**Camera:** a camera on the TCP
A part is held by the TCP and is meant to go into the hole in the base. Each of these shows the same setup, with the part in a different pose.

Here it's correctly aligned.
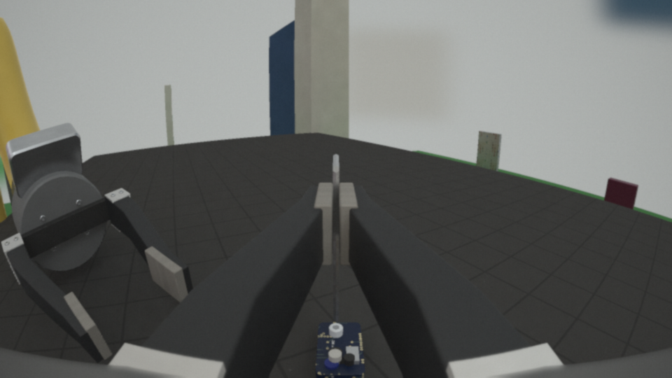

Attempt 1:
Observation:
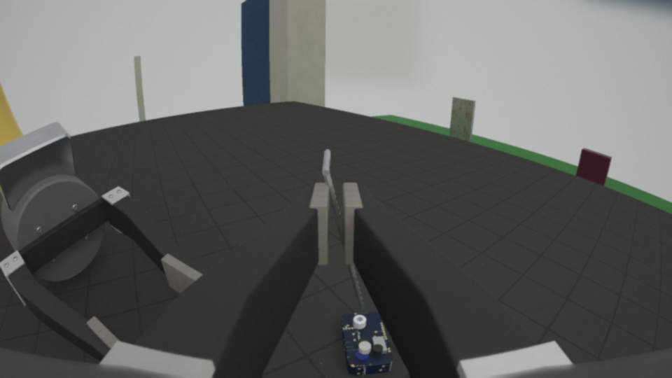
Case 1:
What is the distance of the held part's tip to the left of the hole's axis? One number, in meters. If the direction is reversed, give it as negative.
-0.0006
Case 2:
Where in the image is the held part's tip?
(361, 307)
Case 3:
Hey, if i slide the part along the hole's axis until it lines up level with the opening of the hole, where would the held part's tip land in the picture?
(360, 320)
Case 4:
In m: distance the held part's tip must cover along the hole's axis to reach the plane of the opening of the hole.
0.0108 m

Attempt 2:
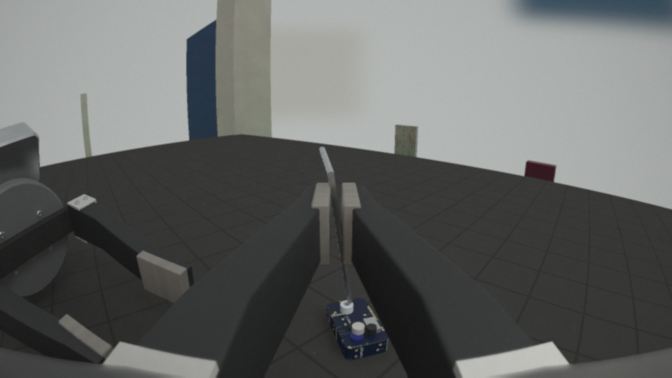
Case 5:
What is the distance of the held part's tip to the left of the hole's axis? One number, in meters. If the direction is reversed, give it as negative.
-0.0018
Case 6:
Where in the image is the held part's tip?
(349, 302)
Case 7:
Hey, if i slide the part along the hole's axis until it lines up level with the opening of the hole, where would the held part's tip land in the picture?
(349, 303)
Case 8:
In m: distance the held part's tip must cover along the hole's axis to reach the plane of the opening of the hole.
0.0007 m
